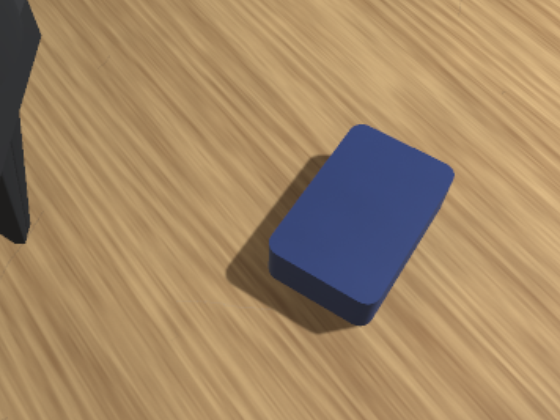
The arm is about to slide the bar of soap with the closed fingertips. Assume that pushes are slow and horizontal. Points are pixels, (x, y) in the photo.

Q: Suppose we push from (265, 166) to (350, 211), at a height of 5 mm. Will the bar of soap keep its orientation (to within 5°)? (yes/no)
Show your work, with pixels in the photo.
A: In the photo, it goes mostly right.
The center of mass is at (360, 221). Projected to the push's height, it's at (358, 228).
The push's line passes above the center of mass.
Pushing right, above the center of mass, turns it clockwise.
Answer: no
